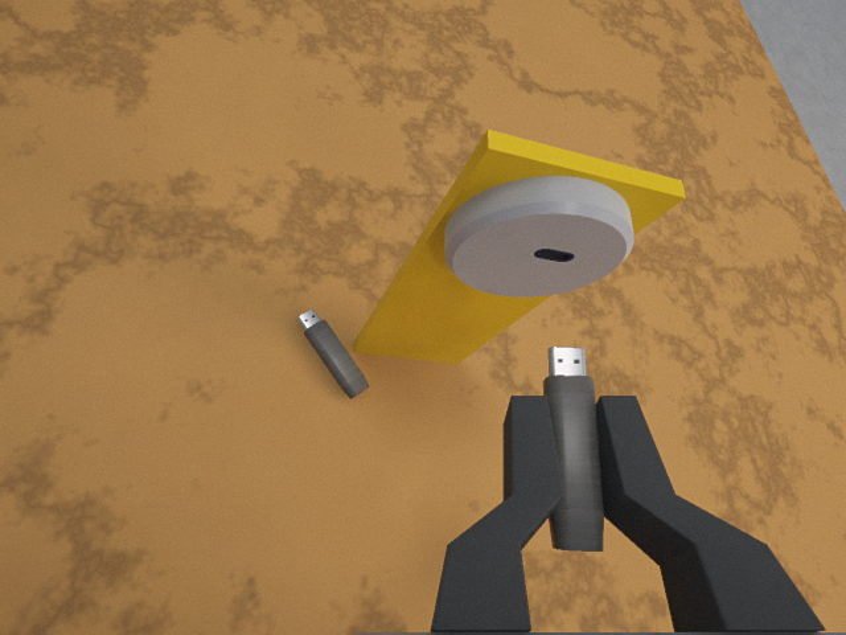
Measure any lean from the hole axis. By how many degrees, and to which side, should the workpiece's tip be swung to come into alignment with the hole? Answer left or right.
2 degrees, left
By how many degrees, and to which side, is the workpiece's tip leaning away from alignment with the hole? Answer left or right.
2 degrees, right
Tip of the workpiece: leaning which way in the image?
Right
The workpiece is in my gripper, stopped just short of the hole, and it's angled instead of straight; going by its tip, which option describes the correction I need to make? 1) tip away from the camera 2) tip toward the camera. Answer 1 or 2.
1
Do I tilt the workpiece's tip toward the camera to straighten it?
No.
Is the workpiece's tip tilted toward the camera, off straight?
Yes.
